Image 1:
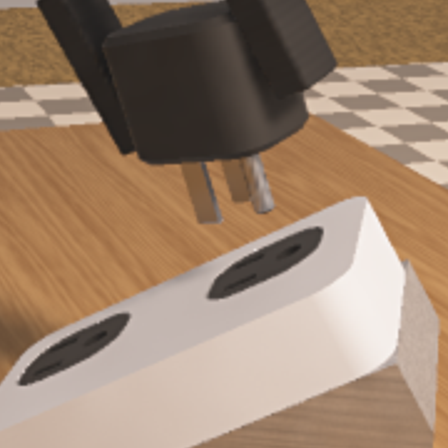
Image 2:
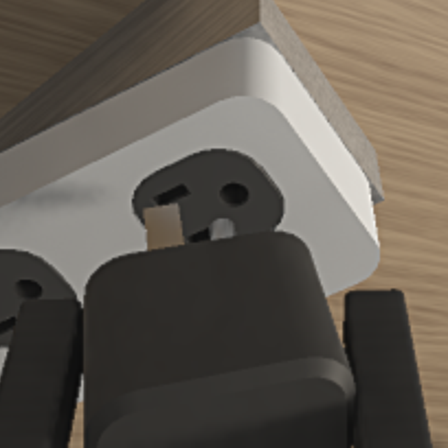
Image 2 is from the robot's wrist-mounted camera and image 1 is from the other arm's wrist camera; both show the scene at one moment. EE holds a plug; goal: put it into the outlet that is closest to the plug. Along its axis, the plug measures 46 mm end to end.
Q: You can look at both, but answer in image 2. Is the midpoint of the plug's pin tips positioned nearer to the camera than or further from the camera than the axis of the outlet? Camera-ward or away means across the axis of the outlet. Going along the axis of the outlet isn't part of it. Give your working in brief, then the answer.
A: Image 2: tip at (190, 231), outlet at (208, 206)
Image 1: tip at (245, 211), outlet at (264, 262)
Let g be the gap along the axis, d the offset away from image 2's camera, and s the offset to the right in image 2
s ≈ -3.2 mm
In image 2 it looks 4.6 mm out along the axis: 0.7 g + 0.71 d + 0.01 s = 4.6
In image 1 it looks 12.2 mm out along the axis: 0.97 g - 0.16 d - 0.2 s = 12.2
Solving: g = 11.2 mm, d = -4.5 mm
=> Nearer

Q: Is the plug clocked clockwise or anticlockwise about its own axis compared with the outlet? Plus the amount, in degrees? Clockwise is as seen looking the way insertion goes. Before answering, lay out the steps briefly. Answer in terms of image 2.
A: Across its tip, its midline runs from (146, 238) to (233, 224)
Matched to the outlet, that would run from (153, 255) to (227, 208)
So it's rolled about 29° clockwise
=> 29 degrees clockwise

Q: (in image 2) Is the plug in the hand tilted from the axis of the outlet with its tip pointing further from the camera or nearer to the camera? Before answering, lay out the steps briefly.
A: If it were straight, the plug would be seen about 46° from end-on
It's seen about 40° from end-on
Its tail end leans 46 - 40 = 6° nearer to the camera, so its tip points further from the camera
=> Further

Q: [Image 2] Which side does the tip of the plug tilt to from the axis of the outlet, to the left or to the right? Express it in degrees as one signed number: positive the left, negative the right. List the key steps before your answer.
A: Tip at (190, 231)
30 mm back along its center line: (211, 361)
If it were straight, that would be at (177, 378)
The difference has a component of 32.7 px to the right
At about 6.41 px/mm, that's 32.7 / 6.41 = 5.1 mm
Its tail end leans asin(5.1 / 30) = 10° that way, so its tip points to the left
=> 10
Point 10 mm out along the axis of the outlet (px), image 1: (243, 224)
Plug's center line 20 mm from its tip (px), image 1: (219, 128)
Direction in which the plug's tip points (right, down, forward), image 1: [0.27, 0.92, 0.29]
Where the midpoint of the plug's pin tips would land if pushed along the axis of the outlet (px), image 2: (194, 188)
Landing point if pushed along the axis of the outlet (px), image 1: (268, 253)
